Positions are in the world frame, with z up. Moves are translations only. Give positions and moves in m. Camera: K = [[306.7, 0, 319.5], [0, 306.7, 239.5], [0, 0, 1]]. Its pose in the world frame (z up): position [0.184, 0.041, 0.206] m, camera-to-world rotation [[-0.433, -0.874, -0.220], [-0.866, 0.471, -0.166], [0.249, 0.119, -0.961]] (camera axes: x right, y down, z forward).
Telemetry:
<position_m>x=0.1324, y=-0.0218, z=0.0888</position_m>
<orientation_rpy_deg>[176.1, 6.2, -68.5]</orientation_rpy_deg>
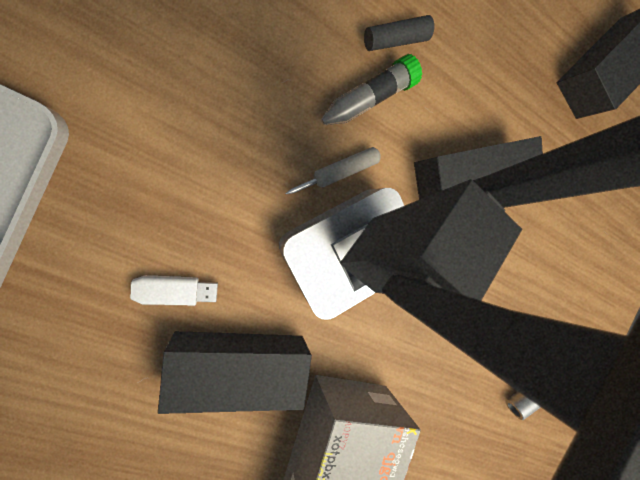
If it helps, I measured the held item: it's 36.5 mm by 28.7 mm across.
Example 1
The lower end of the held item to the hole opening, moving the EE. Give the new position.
x=0.1324, y=-0.0231, z=0.0837
